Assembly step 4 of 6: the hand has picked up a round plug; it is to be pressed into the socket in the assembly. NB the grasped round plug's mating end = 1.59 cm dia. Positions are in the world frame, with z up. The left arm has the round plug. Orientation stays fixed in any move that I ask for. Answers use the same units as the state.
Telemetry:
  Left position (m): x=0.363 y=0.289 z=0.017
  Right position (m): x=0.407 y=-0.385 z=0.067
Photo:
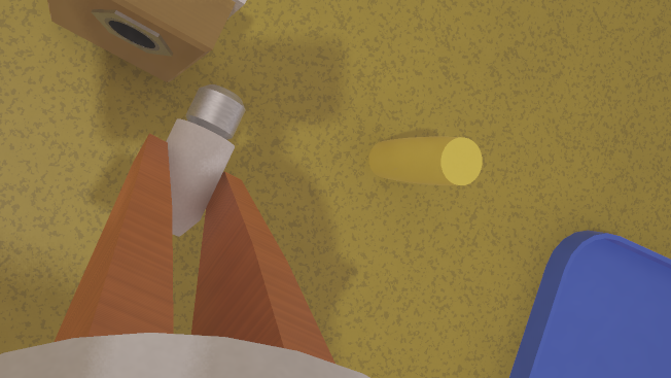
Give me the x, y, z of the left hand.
x=0.363 y=0.289 z=0.017
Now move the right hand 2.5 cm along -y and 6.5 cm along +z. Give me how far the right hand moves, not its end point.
x=0.000 y=-0.025 z=0.065
